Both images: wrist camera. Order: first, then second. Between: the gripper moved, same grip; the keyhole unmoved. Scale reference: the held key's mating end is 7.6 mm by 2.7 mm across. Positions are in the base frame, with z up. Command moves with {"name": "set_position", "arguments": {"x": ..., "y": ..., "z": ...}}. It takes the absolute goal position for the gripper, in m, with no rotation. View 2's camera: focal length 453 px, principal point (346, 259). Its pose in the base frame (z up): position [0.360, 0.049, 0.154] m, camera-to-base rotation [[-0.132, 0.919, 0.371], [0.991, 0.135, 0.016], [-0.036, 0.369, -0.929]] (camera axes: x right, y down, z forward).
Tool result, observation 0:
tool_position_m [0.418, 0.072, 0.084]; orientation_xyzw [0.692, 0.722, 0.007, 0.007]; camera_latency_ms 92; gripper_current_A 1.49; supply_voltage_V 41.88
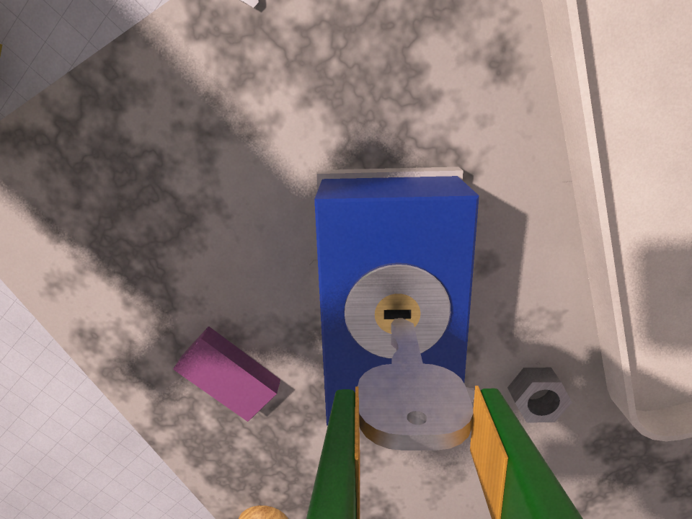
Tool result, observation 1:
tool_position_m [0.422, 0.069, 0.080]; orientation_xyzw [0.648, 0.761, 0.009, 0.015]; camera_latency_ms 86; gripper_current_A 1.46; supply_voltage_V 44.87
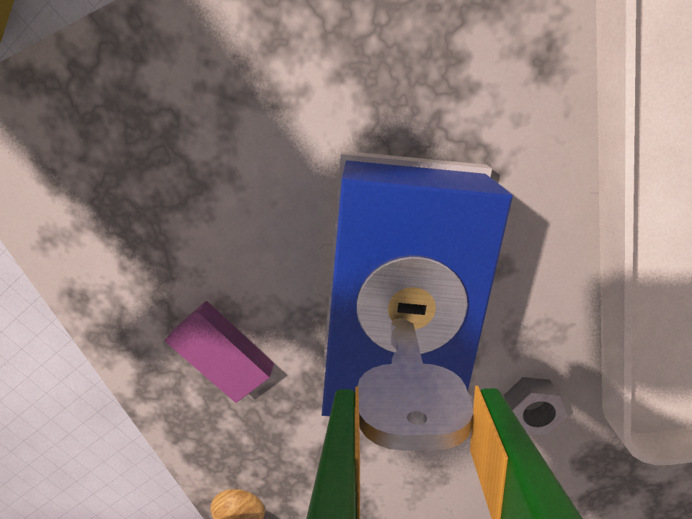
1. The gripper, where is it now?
[0.422, 0.069, 0.080]
